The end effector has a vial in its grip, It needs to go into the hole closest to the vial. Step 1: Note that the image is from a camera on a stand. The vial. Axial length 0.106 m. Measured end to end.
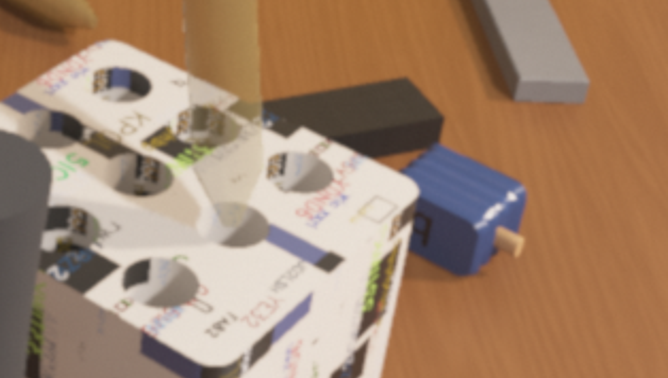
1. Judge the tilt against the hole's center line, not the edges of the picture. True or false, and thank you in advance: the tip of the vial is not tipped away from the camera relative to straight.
True
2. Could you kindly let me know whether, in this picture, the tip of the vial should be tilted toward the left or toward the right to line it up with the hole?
The tip should be tilted toward the left.
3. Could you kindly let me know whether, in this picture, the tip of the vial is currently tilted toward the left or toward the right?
The tip is tilted toward the right.
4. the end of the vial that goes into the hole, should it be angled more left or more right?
left
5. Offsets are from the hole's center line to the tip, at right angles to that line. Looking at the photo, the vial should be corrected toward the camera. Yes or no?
No
